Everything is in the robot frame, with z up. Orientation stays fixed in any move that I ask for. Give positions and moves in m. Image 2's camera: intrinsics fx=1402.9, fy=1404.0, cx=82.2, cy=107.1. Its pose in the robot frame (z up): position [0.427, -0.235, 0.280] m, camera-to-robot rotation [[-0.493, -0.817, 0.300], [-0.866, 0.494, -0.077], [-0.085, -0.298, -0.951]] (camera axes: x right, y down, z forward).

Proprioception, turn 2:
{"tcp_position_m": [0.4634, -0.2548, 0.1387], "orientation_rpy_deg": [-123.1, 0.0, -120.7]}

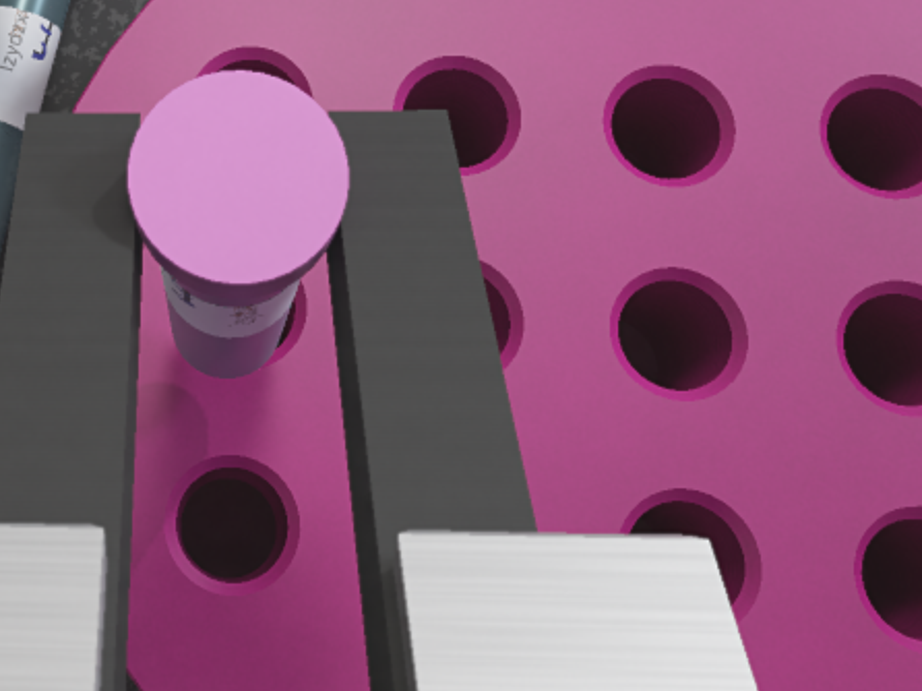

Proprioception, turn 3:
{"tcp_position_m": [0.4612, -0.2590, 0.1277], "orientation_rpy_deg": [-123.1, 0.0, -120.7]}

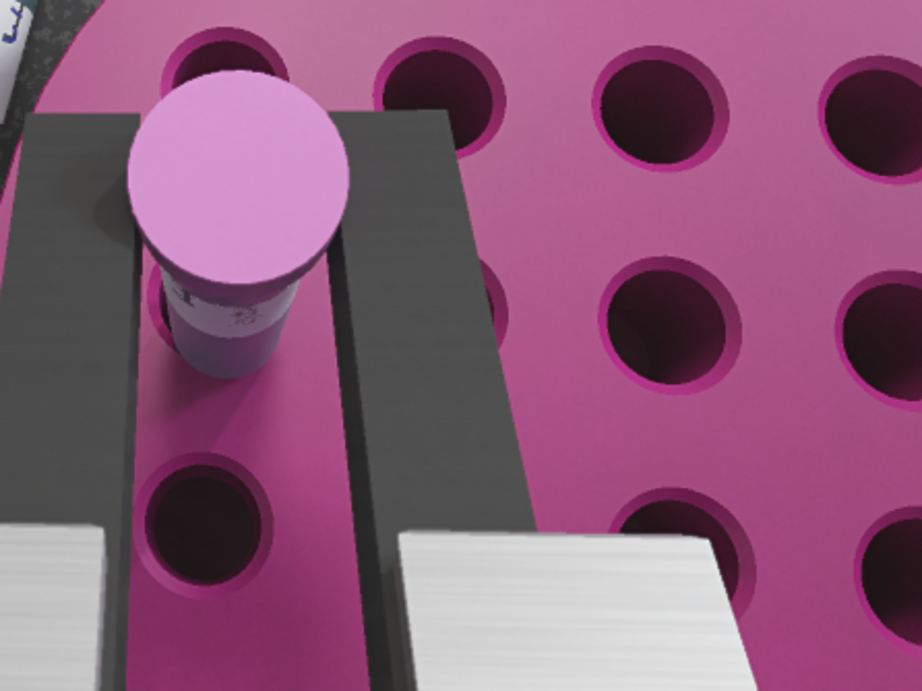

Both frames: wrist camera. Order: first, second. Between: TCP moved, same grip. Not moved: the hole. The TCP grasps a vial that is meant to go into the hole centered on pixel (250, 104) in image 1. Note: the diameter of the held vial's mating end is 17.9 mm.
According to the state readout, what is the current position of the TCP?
[0.4612, -0.2590, 0.1277]
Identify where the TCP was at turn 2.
[0.4634, -0.2548, 0.1387]
